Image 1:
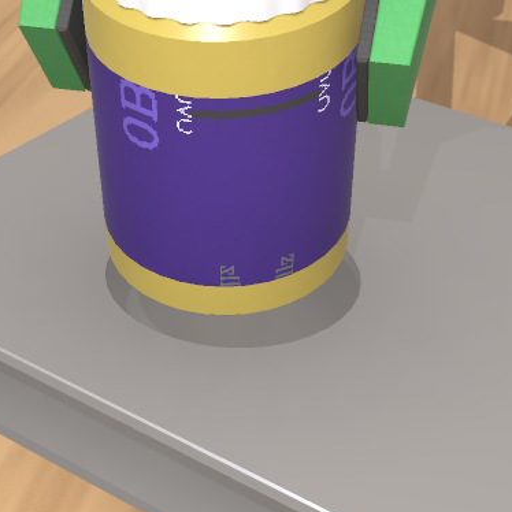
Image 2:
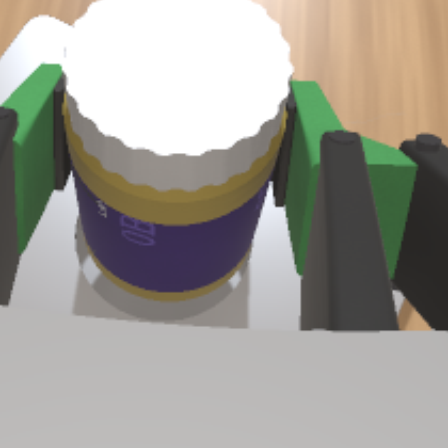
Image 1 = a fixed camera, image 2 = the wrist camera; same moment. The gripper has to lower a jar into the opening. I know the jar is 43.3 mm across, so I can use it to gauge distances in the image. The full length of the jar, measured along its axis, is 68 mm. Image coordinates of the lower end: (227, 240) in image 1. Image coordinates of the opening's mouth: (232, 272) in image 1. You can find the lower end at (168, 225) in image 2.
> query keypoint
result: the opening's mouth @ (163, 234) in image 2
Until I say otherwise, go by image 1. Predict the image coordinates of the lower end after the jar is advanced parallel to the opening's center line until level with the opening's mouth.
(225, 273)
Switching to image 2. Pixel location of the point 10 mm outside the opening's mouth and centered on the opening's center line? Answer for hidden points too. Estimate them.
(163, 223)
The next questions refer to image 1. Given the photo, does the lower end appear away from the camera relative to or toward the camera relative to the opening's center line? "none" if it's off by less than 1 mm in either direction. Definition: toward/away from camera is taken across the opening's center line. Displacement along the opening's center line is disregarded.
none
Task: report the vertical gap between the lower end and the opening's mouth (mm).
7 mm
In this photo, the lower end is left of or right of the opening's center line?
Left
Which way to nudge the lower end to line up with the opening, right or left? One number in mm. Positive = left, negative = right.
-1
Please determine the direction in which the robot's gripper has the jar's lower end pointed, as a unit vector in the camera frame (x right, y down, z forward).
[0.06, 0.69, 0.72]
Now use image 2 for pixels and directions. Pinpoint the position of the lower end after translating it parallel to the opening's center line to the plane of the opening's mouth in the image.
(168, 232)
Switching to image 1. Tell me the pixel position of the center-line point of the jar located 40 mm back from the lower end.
(224, 47)
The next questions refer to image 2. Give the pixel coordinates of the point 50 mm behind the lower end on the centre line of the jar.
(174, 115)
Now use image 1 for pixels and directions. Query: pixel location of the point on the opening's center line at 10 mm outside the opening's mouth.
(235, 225)
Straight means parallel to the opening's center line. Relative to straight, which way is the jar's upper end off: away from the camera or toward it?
Its upper end is off toward the camera.
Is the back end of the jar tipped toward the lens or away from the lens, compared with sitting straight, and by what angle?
Toward the lens, 9°
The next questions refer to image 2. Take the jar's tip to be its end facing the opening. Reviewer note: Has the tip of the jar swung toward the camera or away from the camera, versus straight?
The tip has swung 9° toward the camera.
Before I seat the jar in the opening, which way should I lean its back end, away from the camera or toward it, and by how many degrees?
Toward the camera, by 9 degrees.
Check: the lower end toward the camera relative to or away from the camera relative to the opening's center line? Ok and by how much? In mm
0 mm
